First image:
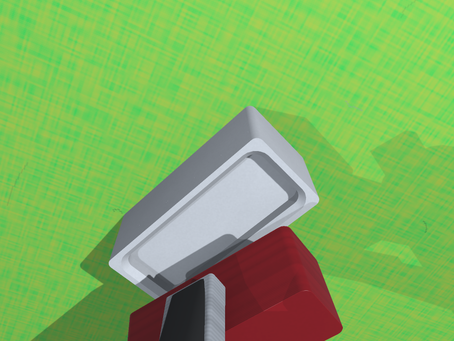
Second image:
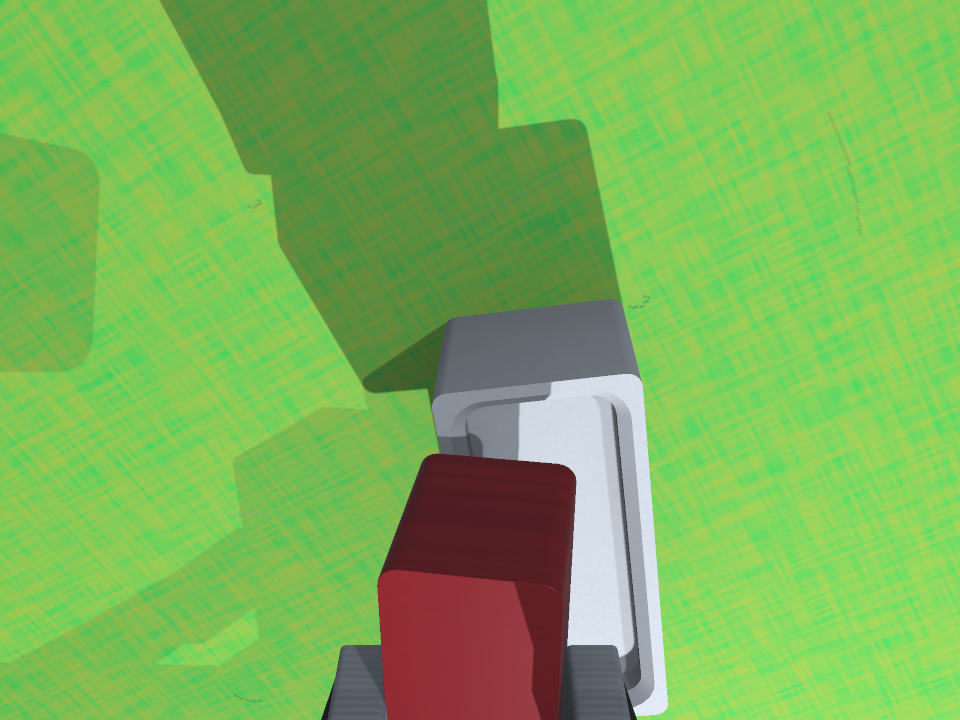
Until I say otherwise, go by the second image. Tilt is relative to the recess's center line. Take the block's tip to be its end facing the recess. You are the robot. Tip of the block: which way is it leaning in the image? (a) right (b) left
a
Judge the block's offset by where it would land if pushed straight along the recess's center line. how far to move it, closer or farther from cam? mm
farther, 3 mm
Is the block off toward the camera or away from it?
toward
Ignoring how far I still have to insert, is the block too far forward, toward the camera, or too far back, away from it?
It's too far forward.
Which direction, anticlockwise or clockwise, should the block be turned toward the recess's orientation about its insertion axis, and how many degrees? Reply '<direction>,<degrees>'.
anticlockwise,8
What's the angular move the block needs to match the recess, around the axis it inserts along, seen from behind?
8 degrees counterclockwise
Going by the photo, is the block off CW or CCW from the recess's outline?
It's off 8° CW.
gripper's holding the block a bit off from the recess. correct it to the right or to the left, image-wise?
to the right
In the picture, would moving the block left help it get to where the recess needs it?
No
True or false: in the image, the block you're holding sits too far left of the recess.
True
